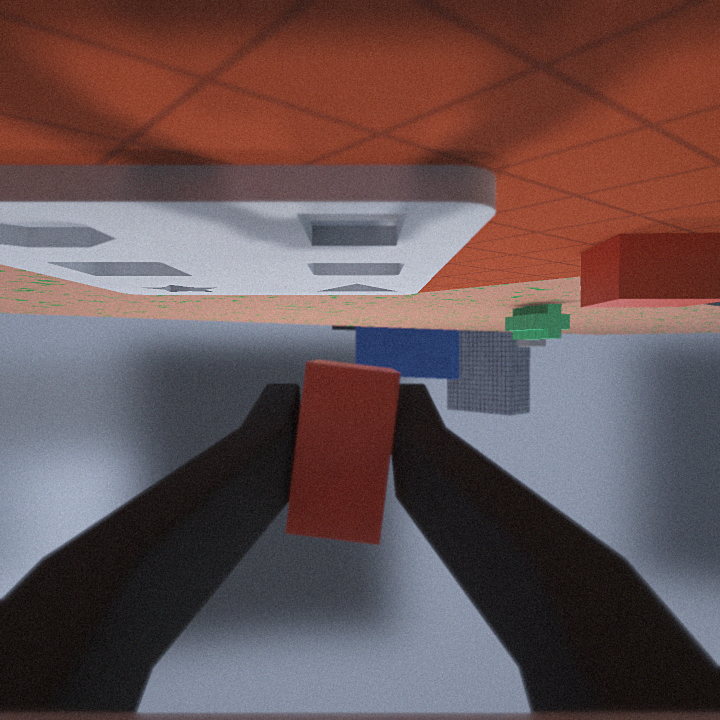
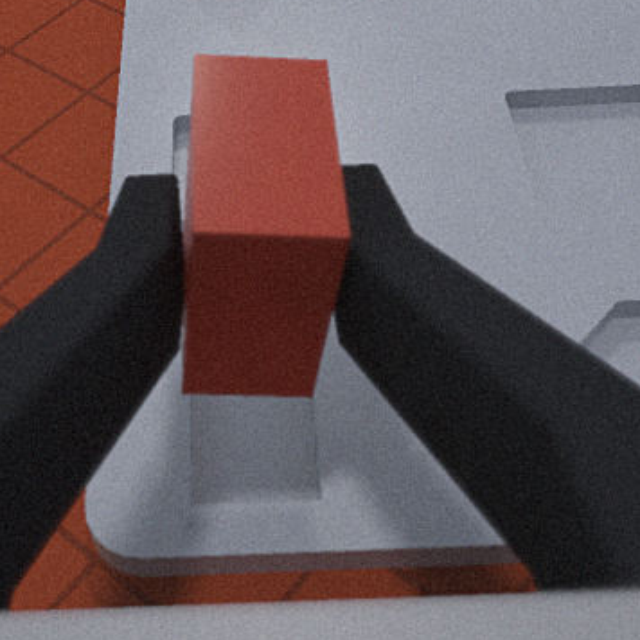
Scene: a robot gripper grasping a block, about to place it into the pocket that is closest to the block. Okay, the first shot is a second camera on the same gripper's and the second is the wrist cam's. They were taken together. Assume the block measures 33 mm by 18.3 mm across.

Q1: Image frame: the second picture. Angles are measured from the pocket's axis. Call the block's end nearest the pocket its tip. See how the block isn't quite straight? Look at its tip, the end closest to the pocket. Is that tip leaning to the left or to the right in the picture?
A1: Left
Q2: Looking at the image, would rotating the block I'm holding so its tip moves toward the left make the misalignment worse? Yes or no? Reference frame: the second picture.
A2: Yes
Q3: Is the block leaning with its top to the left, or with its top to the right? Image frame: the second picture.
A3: Top to the right
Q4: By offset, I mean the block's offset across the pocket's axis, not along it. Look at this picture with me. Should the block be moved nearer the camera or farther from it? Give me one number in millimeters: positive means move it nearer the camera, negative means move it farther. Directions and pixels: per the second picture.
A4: -1 mm
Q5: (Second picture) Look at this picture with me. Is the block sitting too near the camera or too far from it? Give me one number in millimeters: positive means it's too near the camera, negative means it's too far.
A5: +1 mm
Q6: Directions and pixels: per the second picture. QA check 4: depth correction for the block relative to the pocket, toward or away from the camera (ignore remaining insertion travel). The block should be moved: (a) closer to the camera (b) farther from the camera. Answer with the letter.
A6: b
